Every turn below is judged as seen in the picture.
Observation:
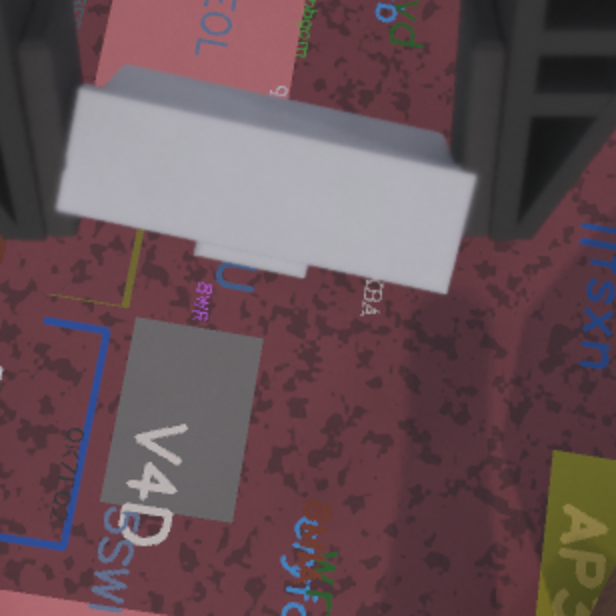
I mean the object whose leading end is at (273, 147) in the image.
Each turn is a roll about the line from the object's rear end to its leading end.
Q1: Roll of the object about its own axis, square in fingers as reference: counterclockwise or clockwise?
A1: clockwise
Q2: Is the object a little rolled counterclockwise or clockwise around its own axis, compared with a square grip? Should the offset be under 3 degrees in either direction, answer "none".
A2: clockwise
